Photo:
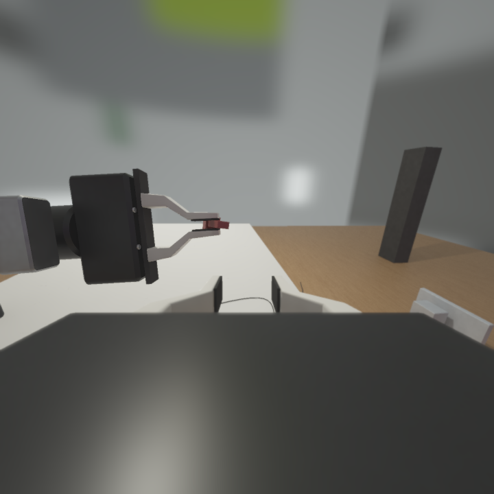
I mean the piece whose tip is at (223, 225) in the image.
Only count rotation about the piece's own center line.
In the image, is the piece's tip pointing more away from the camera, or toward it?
Toward
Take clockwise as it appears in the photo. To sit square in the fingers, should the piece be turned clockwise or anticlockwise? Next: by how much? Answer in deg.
Anticlockwise, 10°
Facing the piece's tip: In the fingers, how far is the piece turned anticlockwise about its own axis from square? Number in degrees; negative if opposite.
-10
